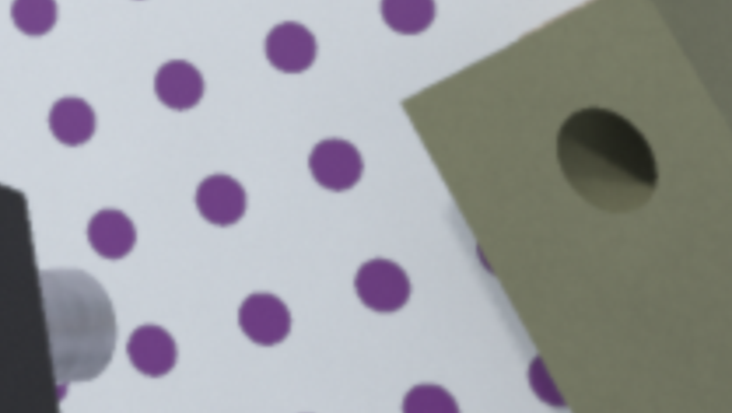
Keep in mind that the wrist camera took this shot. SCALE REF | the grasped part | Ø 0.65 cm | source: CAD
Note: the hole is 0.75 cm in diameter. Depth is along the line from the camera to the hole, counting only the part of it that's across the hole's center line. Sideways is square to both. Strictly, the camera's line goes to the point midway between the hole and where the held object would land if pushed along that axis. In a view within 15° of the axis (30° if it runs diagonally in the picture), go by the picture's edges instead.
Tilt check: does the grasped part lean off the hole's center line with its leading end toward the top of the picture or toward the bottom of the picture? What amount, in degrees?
13° down
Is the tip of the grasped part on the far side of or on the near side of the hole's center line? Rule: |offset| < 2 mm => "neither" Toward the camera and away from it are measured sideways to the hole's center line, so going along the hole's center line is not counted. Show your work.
Leading end at x=81, y=324, hole at x=605, y=160
Gap along the axis ≈ 45.0 mm
Pushed straight in, it lands at x=532, y=131
Its miss has a component of 49.8 px to the far side
Scale that way ≈ 11.78 px/mm
Offset = 49.8 / 11.78 = 4.2 mm
Answer: Far side
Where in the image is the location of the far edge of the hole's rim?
x=565, y=177
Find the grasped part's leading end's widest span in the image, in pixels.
96
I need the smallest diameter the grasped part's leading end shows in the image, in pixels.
66
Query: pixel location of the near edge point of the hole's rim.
x=648, y=142
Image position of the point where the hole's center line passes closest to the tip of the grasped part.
x=153, y=366
